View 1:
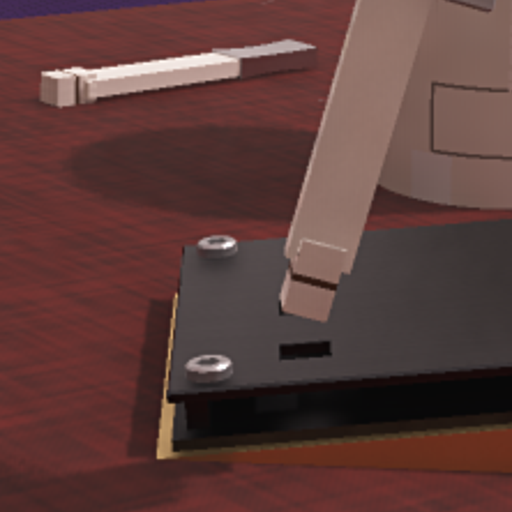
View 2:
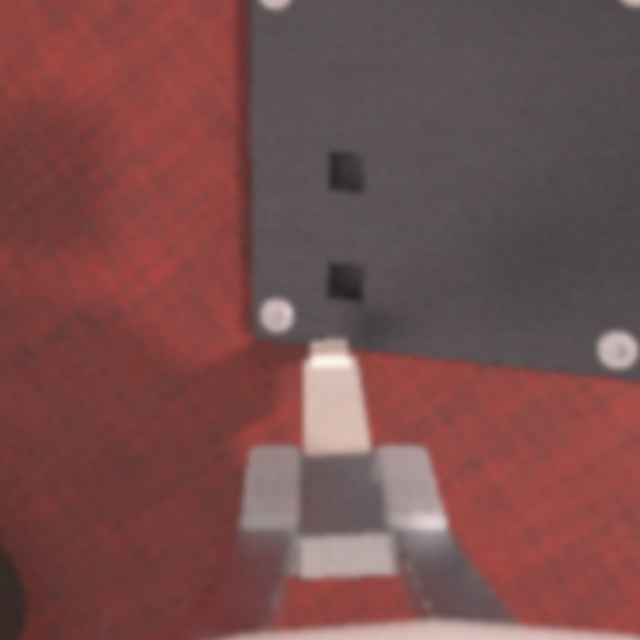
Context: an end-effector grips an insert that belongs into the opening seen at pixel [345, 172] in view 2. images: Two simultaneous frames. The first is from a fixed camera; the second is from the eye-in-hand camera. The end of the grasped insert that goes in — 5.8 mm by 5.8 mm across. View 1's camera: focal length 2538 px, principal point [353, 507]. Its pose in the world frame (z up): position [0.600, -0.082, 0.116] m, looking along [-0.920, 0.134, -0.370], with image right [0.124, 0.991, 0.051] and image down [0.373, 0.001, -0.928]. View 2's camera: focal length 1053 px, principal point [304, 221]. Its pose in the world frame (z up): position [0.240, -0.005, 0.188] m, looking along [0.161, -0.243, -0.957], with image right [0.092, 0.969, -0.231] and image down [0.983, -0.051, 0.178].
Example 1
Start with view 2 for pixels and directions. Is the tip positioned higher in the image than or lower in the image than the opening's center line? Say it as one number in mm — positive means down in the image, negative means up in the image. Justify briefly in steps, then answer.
Tip at [329, 357], opening at [345, 172]
Gap along the axis ≈ 9.0 mm
Pushed straight in, it lands at [346, 342]
Its miss has a component of 169.8 px down in the image
Scale that way ≈ 5.57 px/mm
Offset = 169.8 / 5.57 = 30.5 mm
Answer: 30.5
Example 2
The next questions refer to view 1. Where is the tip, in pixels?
[302, 310]
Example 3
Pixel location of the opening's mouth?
[303, 306]
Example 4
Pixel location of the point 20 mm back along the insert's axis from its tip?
[346, 162]
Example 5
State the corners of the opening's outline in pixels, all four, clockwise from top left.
[279, 301], [326, 297], [327, 311], [279, 315]
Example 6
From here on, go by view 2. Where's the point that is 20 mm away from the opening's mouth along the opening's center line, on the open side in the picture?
[304, 189]
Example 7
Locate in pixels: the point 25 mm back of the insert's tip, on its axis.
[333, 408]
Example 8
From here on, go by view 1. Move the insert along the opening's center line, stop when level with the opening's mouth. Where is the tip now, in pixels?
[308, 376]
